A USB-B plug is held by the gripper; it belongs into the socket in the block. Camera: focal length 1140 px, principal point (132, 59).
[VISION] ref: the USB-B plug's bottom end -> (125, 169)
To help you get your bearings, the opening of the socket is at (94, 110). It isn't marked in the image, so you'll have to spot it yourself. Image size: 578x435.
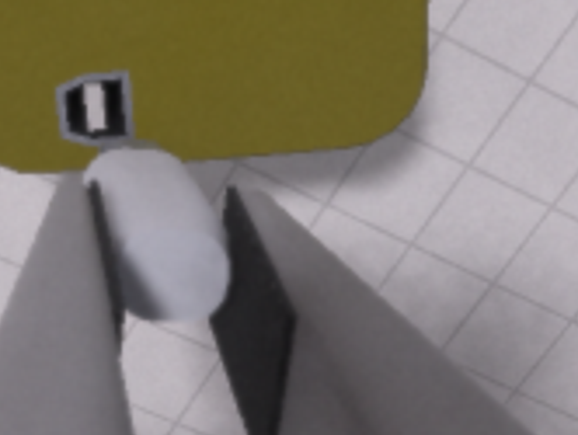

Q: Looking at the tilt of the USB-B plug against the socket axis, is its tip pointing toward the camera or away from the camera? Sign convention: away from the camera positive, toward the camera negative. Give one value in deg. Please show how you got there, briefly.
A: If it were straight, the USB-B plug would be seen about 28° from end-on
It's seen about 15° from end-on
Its rear end leans 28 - 15 = 13° toward the camera, so its tip points away from the camera
Answer: +13
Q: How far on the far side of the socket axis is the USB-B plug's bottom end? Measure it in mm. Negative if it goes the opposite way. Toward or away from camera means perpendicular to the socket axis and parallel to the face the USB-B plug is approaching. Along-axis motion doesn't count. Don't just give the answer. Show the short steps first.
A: Tip at (125, 169), socket at (94, 110)
Gap along the axis ≈ 4.7 mm
Pushed straight in, it lands at (124, 151)
Its miss has a component of 42.8 px away from the camera
Scale that way ≈ 6.85 px/mm
Offset = 42.8 / 6.85 = 6.2 mm
Answer: +6.2
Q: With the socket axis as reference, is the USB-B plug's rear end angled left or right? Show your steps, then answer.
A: Tip at (125, 169)
30 mm back along its center line: (156, 240)
If it were straight, that would be at (132, 306)
The difference has a component of 25.1 px right
At about 9.69 px/mm, that's 25.1 / 9.69 = 2.6 mm
Its rear end leans asin(2.6 / 30) = 5° that way, so its tip points left
Answer: right
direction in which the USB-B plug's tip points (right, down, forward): [-0.11, -0.15, 0.98]
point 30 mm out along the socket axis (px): (95, 231)
